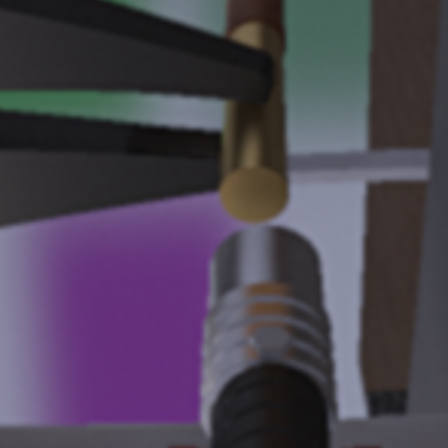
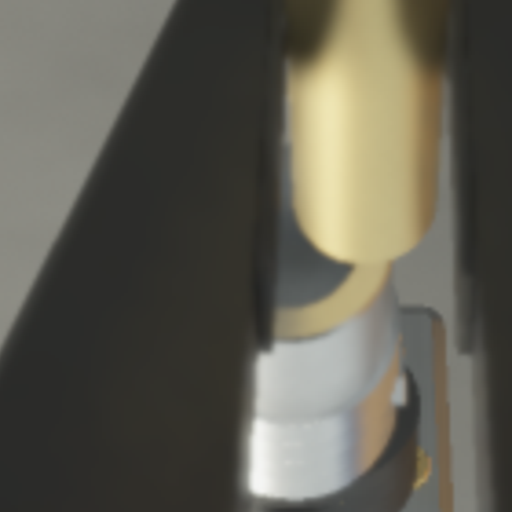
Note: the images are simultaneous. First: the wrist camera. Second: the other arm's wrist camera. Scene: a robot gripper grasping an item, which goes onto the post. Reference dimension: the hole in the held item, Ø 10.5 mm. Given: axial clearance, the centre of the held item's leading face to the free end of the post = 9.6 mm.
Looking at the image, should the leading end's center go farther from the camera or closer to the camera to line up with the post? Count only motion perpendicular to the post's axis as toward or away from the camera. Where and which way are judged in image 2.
Closer
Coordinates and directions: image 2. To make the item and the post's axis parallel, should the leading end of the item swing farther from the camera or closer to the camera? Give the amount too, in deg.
Farther, 0.7°
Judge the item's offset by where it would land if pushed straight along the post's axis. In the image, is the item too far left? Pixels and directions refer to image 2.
Yes
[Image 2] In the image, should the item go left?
No
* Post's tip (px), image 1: x=254, y=195
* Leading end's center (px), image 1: x=266, y=267
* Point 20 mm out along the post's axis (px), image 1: x=254, y=284
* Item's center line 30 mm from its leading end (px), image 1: x=269, y=426
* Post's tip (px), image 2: x=366, y=195
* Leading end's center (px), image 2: x=288, y=239
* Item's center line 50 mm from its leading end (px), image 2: x=301, y=494
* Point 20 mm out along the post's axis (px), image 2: x=365, y=324
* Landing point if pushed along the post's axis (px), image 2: x=285, y=174
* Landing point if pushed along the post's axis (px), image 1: x=265, y=227
